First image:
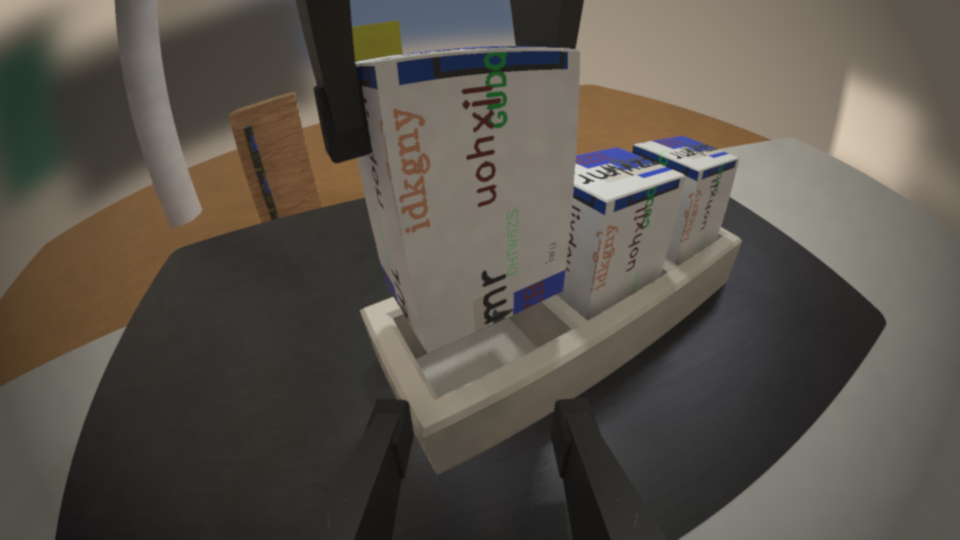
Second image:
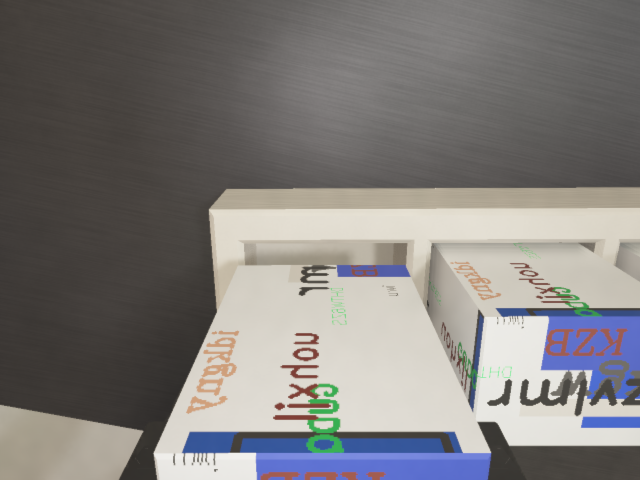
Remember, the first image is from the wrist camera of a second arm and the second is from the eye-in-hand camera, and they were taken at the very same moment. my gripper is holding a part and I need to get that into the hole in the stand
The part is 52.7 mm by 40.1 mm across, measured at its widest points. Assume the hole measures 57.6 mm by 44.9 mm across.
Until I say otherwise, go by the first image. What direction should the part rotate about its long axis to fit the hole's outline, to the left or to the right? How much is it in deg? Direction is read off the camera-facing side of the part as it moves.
0.0°

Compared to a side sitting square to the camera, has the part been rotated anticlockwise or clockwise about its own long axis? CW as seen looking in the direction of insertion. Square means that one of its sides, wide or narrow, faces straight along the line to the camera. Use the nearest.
Anticlockwise

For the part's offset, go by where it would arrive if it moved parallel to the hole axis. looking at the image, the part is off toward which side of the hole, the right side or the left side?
the left side

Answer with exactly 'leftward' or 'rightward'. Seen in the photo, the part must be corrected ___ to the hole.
rightward
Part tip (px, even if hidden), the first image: (471, 289)
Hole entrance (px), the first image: (478, 321)
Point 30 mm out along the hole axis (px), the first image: (474, 258)
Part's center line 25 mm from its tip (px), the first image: (466, 229)
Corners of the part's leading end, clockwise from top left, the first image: (388, 285), (501, 243), (560, 292), (428, 352)
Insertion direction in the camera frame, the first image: [0.05, 0.80, 0.60]
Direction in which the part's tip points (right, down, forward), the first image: [0.05, 0.80, 0.60]
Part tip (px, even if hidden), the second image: (321, 321)
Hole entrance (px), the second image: (325, 303)
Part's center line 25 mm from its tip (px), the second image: (321, 363)
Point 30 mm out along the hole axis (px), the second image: (326, 347)
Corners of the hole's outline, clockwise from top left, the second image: (242, 245), (408, 244), (401, 357), (249, 357)
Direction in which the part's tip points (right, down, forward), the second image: [0.00, -0.32, 0.95]
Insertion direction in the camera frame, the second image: [0.00, -0.32, 0.95]
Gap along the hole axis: 15.9 mm
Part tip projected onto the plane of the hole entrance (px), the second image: (321, 299)
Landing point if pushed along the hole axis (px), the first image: (473, 320)

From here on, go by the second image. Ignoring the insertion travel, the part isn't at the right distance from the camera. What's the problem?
It's too close to the camera.

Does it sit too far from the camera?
No.

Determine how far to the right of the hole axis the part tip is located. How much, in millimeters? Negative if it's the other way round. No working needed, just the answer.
-1.4

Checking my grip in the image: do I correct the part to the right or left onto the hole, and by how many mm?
Right, 1.4 mm

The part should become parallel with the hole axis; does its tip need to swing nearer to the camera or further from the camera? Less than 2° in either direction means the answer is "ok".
ok
